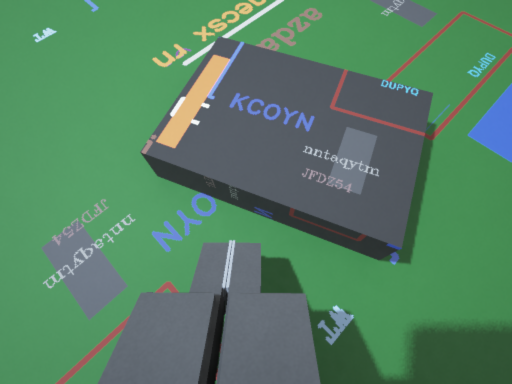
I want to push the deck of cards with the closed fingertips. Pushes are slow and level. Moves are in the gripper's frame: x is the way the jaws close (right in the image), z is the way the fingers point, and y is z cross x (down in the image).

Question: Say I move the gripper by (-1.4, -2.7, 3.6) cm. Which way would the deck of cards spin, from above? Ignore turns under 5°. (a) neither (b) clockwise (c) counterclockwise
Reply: b

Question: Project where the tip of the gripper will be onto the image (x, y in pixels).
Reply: (203, 141)

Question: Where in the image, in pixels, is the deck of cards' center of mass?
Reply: (290, 136)

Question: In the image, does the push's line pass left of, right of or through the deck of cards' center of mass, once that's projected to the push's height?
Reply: Left of it
